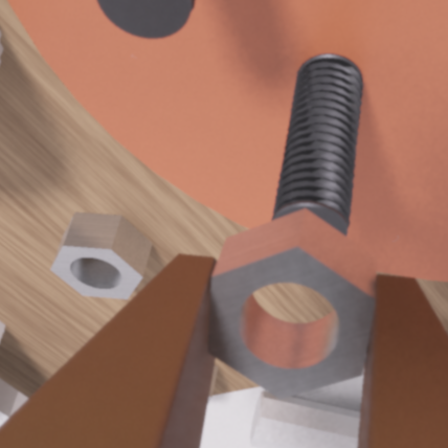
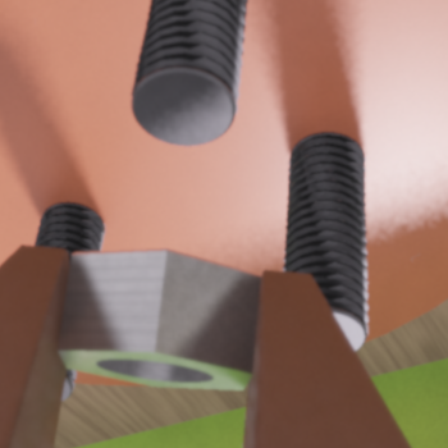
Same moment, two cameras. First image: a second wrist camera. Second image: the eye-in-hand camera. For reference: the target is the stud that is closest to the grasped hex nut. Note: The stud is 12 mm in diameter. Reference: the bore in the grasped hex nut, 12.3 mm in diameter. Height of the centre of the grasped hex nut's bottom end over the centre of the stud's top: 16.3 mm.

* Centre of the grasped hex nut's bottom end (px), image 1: (296, 283)
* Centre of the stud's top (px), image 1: (309, 230)
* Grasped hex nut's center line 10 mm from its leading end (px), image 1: (288, 326)
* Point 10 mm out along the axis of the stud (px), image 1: (302, 283)
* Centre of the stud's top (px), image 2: (182, 110)
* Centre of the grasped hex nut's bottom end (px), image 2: (165, 276)
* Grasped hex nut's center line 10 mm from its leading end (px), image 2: (154, 369)
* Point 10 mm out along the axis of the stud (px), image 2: (172, 176)
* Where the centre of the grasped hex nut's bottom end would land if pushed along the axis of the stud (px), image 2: (181, 166)
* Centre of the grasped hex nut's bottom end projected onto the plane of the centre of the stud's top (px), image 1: (309, 191)
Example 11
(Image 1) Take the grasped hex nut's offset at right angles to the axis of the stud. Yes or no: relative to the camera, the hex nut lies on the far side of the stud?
No
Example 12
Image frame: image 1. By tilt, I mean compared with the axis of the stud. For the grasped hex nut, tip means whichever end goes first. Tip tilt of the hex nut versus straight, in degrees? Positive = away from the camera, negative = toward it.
+24°
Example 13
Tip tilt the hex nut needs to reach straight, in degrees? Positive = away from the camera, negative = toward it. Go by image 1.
-24°
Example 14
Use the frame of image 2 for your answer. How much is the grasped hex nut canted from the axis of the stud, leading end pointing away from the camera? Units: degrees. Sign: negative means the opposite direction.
-24
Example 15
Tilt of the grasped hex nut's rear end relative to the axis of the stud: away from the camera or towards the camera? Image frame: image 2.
Away
